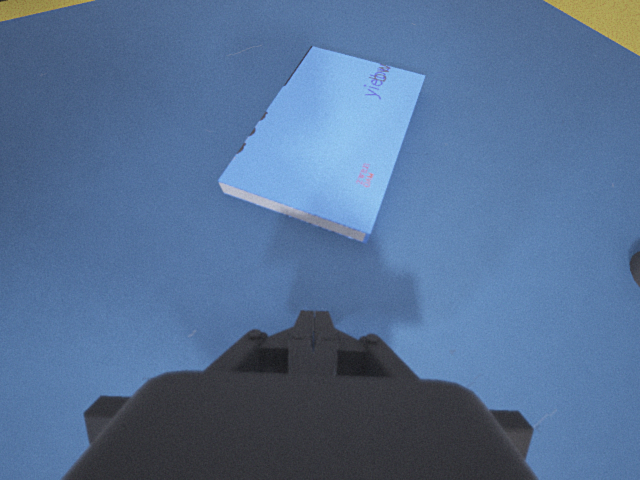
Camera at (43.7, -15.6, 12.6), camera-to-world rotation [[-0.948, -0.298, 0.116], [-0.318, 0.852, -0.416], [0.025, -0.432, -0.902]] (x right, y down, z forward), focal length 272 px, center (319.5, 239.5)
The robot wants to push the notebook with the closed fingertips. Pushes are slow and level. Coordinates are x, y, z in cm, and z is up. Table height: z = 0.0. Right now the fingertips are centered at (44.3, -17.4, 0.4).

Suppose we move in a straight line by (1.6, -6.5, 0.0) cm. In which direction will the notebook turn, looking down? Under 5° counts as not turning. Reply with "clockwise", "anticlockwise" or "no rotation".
no rotation
